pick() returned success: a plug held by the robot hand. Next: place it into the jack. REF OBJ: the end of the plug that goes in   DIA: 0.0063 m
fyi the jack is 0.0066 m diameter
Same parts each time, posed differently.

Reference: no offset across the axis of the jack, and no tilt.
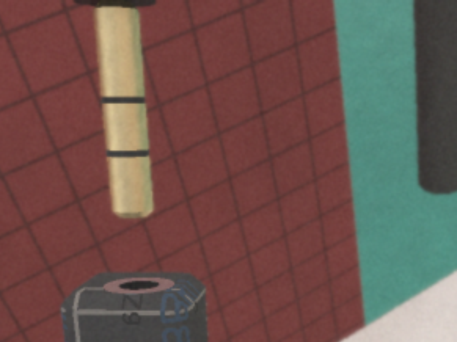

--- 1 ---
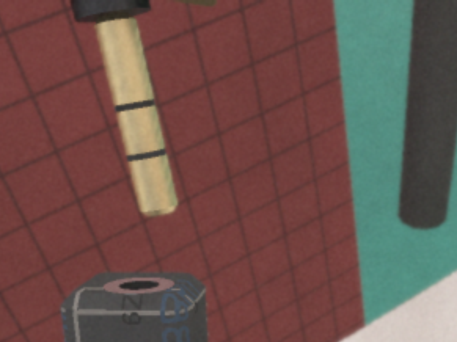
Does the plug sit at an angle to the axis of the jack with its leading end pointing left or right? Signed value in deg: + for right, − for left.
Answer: 9

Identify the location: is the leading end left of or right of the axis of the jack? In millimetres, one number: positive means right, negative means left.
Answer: 4.3

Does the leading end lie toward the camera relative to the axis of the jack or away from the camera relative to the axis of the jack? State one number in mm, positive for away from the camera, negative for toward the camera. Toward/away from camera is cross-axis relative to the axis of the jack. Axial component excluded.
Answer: 6.8
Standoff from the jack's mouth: 10.6 mm

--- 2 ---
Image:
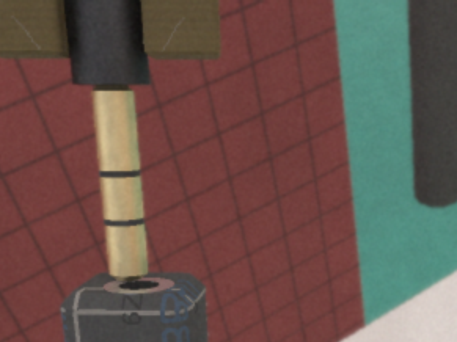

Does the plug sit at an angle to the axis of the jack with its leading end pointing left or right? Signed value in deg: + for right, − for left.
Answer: 0

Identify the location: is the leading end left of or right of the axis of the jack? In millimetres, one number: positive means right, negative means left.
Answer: -1.5

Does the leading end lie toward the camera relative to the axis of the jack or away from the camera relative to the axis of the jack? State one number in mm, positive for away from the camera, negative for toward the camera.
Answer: 4.3
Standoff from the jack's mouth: 0.4 mm

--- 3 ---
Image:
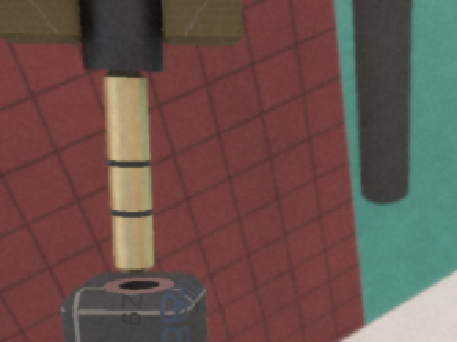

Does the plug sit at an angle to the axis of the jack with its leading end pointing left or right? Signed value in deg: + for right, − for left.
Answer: -2

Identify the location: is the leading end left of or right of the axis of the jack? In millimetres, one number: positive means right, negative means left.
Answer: -0.5

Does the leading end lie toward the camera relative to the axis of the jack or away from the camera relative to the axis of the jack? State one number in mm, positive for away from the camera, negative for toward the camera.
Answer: 1.6
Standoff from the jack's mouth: 2.2 mm

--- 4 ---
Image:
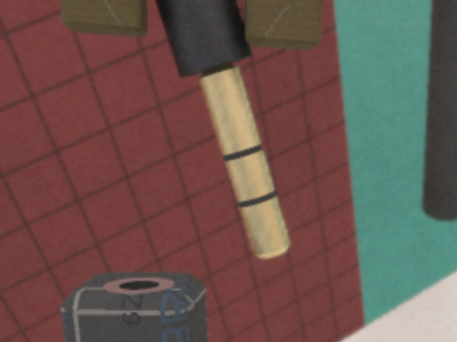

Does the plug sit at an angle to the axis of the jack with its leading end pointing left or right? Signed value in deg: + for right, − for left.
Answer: 16

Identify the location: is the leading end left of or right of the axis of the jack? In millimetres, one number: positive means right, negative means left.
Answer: 22.2

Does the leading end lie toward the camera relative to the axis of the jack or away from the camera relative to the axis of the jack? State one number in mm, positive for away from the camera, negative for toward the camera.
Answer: 2.7
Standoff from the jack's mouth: 4.0 mm

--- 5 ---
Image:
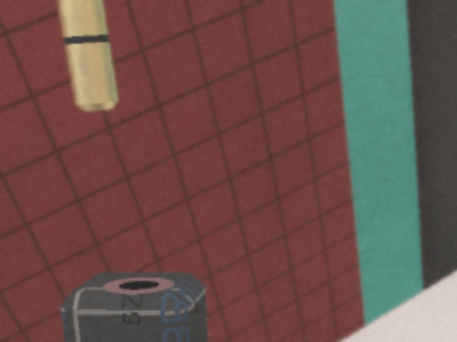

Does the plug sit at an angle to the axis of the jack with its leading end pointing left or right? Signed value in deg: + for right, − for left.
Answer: 4

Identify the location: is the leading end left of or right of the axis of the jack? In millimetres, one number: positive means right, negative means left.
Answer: -3.8

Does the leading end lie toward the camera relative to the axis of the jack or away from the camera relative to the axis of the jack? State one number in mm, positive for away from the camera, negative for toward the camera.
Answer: 2.3
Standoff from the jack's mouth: 26.9 mm

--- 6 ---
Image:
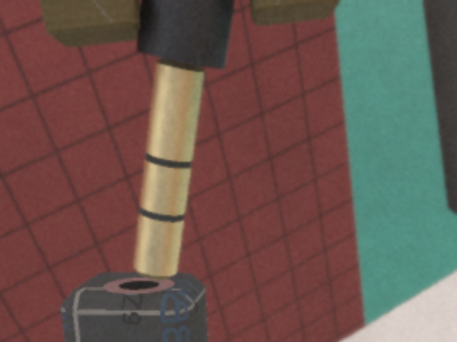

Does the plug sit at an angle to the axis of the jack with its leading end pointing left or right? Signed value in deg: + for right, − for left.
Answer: -11

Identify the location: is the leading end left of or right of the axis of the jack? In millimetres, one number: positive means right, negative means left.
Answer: 2.4

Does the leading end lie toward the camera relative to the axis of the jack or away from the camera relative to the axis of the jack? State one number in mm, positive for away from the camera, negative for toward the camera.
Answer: -9.9
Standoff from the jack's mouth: 3.8 mm

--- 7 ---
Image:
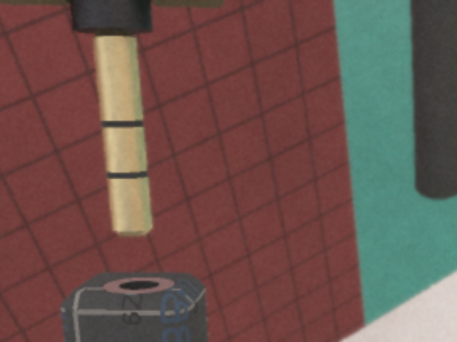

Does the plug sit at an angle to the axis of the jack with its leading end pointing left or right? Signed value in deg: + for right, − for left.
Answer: 1

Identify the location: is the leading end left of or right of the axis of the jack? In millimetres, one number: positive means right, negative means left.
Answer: -0.3

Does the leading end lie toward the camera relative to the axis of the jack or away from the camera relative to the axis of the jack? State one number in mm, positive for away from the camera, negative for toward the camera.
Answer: 3.5
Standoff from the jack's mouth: 7.7 mm
